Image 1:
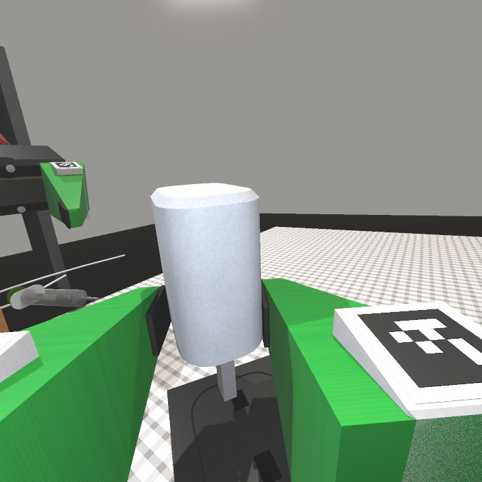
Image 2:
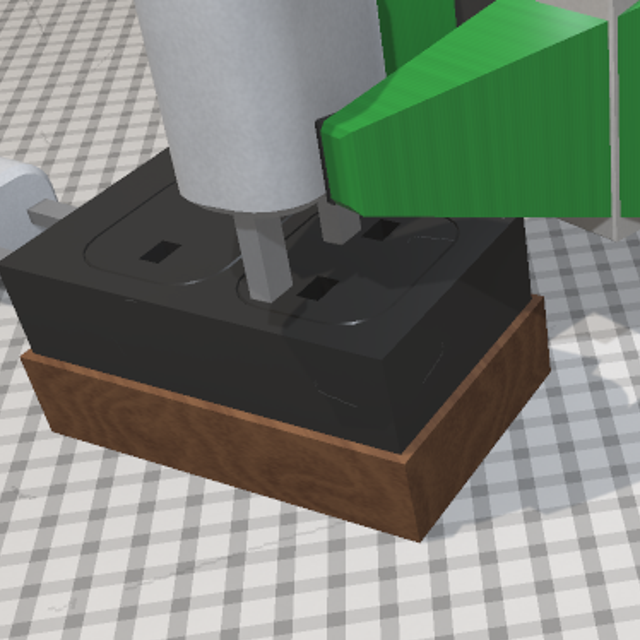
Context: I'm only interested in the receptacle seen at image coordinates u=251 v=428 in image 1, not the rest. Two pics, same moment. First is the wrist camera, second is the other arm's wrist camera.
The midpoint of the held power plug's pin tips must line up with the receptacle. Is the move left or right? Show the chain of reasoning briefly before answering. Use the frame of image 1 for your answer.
Leading end at x=216, y=366, receptacle at x=251, y=428
Gap along the axis ≈ 10.2 mm
Pushed straight in, it lands at x=219, y=390
Its miss has a component of 26.8 px left
Scale that way ≈ 3.02 px/mm
Offset = 26.8 / 3.02 = 8.9 mm
Final answer: Right
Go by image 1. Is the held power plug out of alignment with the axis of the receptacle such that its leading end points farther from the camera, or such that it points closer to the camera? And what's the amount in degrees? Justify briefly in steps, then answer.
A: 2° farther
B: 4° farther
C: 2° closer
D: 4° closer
If it were straight, the held power plug would be seen about 49° from end-on
It's seen about 45° from end-on
Its rear end leans 49 - 45 = 4° closer to the camera, so its leading end points farther from the camera
Final answer: B
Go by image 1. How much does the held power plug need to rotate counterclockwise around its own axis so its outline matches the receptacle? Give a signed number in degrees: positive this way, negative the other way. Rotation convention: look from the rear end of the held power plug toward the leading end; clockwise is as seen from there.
-2
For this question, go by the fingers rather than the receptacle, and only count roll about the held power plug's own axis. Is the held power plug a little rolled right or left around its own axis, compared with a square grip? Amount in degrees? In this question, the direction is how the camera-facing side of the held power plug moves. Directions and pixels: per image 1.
Right, 20°
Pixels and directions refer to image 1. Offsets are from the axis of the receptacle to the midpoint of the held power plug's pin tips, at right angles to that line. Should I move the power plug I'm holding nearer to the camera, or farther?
I should move it nearer.
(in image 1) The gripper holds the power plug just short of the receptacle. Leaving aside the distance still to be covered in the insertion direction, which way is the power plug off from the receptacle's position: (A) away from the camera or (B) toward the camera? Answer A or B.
A
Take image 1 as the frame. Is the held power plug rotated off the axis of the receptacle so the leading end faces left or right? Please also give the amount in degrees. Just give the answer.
Left, 1°
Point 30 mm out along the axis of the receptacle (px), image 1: x=243, y=342
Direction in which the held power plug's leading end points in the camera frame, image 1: [0.05, 0.95, 0.31]
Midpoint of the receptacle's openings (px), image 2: x=350, y=258
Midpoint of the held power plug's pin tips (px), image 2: x=309, y=264
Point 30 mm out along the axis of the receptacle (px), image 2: x=320, y=112
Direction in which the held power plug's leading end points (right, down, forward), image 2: [0.01, 0.81, 0.58]
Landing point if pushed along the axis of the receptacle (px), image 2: x=320, y=312
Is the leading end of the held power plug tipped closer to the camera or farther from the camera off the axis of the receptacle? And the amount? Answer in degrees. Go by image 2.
Closer, 4°
